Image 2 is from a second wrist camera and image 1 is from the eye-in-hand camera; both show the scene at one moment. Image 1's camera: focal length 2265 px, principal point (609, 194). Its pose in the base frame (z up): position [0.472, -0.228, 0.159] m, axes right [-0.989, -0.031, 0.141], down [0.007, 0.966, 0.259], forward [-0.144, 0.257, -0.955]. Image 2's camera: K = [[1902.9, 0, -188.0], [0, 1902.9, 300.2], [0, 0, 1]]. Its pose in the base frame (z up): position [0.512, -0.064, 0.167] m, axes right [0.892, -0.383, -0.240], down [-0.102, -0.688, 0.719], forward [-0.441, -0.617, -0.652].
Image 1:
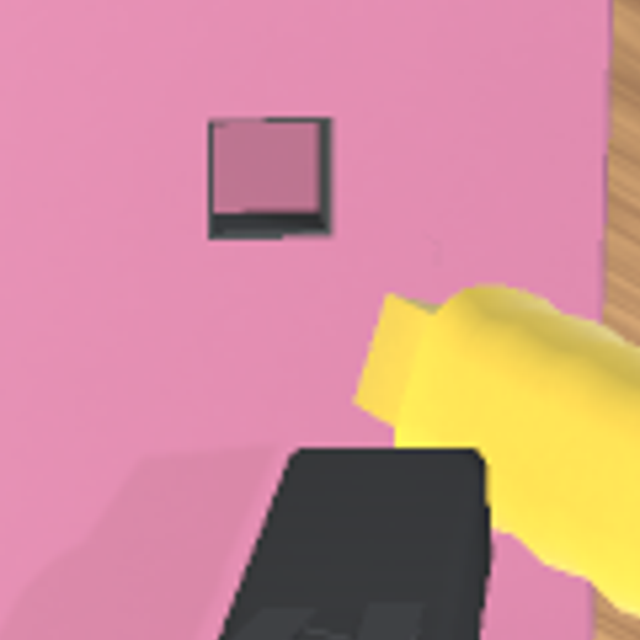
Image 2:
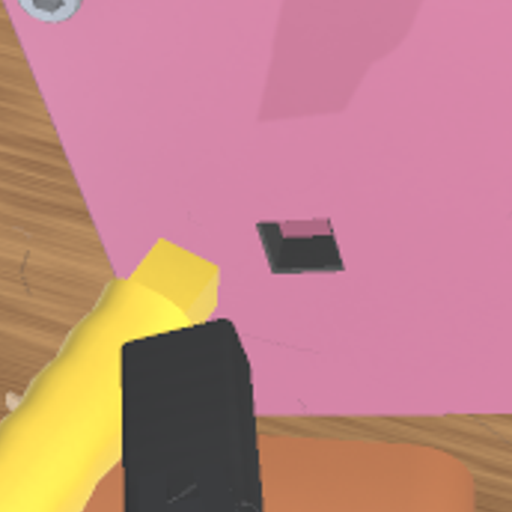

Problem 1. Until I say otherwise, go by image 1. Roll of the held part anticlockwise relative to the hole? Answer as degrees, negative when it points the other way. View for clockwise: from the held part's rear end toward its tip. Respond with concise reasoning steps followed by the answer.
Across its tip, its midline runs from (398, 411) to (432, 302)
Matched to the hole, that would run from (415, 411) to (415, 302)
So it's rolled about 20° clockwise
So: -20
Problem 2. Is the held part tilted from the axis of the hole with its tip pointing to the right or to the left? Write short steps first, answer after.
Tip at (415, 356)
20 mm back along its center line: (621, 465)
If it were straight, that would be at (479, 493)
The difference has a component of 144.3 px to the right
At about 20.85 px/mm, that's 144.3 / 20.85 = 6.9 mm
Its rear end leans asin(6.9 / 20) = 20° that way, so its tip points to the left
So: Left
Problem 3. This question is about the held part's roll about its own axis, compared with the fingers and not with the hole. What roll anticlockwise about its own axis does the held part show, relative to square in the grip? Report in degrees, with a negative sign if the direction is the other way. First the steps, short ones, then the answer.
Across its tip, its midline runs from (398, 411) to (432, 302)
Square in the fingers, that would run from (417, 410) to (413, 302)
So it's rolled about 22° clockwise
So: -22
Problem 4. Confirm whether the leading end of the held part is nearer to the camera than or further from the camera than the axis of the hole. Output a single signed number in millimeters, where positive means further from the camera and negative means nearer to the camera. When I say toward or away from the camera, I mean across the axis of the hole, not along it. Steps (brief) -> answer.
Image 1: tip at (415, 356), hole at (271, 179)
Image 2: tip at (190, 270), hole at (300, 247)
Let g be the gap along the axis, d the offset away from image 1's camera, and s the offset to the right in image 1
s ≈ 3.6 mm
In image 1 it looks 12.0 mm out along the axis: 0.27 g + 0.96 d - 0.05 s = 12.0
In image 2 it looks 4.3 mm out along the axis: 0.72 g - 0.5 d + 0.47 s = 4.3
Solving: g = 10.4 mm, d = 9.8 mm
So: 9.8
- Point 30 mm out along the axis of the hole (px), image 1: (330, 343)
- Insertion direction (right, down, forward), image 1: [-0.23, -0.26, 0.94]
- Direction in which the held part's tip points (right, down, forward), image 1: [-0.57, -0.21, 0.80]
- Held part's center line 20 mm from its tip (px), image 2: (72, 425)
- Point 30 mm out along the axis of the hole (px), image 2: (244, 486)
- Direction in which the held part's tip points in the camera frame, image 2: [0.61, -0.70, 0.37]
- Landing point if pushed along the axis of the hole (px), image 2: (211, 194)
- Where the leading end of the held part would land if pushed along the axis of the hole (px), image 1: (389, 300)
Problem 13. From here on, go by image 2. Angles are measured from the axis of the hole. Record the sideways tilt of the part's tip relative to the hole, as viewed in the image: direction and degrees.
Right, 19°
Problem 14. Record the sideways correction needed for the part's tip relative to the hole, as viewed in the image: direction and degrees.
Left, 19°
